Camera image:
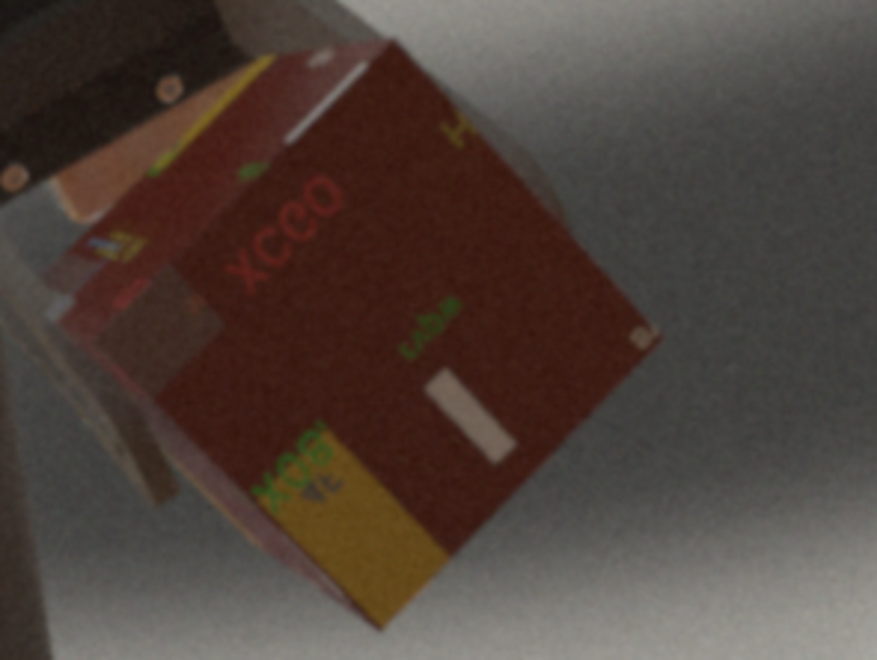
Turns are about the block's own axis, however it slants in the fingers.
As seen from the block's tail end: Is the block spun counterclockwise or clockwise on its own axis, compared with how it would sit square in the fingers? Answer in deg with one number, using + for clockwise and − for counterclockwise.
15
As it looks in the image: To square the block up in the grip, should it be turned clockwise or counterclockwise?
Clockwise
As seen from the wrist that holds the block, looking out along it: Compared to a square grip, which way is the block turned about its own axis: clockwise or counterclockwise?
Clockwise
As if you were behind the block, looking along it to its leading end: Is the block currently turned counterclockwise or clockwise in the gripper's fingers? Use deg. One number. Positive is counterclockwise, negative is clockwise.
-15
